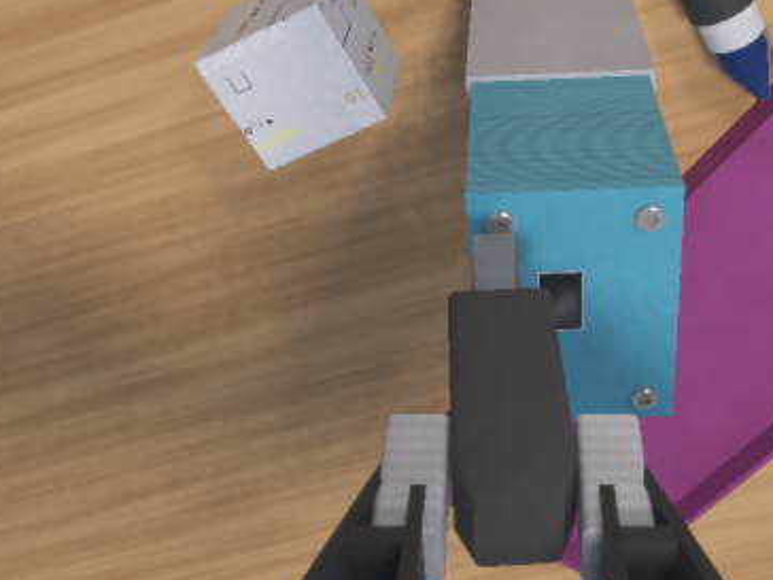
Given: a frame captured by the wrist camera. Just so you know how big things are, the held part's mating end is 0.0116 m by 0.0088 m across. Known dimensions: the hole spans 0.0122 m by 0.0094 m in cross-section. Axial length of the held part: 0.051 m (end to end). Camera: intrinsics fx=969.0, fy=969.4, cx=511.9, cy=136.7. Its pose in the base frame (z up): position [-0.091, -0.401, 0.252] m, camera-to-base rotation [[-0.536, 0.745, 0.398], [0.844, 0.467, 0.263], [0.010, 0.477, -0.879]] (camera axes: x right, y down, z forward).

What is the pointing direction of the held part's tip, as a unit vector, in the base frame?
[0.02, -0.06, -1.00]

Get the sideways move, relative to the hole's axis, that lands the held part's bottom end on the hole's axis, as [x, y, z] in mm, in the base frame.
[6.2, 17.4, 0.0]

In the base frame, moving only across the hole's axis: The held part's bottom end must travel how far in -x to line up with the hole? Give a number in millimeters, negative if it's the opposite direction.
-6.2

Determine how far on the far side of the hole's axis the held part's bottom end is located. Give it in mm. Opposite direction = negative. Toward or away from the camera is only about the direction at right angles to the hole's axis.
-15.0

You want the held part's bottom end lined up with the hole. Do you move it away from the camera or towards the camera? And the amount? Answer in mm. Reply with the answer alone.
Away, 15.0 mm

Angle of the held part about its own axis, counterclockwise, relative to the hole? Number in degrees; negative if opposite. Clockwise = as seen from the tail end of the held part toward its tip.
-2

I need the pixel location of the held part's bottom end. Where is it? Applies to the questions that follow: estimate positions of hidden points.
(494,262)

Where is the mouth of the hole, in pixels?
(560,301)

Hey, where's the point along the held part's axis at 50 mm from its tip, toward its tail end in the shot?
(518,528)

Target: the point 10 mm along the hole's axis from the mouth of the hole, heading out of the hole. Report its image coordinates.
(564,339)

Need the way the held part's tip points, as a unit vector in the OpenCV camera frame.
[-0.07, -0.49, 0.87]

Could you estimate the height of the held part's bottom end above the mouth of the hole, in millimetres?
8.6 mm

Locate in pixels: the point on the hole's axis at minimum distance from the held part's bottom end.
(563,334)

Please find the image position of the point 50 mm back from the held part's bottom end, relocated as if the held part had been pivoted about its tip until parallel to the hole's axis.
(491,525)

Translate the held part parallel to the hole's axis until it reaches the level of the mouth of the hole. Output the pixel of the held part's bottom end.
(494,232)

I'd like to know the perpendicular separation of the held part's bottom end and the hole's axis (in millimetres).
18.4 mm
